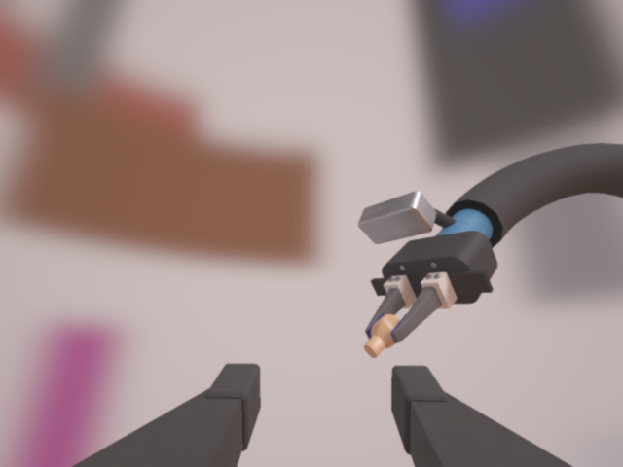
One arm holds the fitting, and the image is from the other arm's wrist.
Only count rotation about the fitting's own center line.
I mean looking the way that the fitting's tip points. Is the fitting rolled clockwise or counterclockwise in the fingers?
Clockwise

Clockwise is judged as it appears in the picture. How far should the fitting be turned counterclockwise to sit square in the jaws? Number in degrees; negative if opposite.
-30

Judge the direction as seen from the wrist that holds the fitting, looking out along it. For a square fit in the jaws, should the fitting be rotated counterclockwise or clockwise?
Counterclockwise

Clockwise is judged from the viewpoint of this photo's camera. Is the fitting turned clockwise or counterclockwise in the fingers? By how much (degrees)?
30 deg counterclockwise
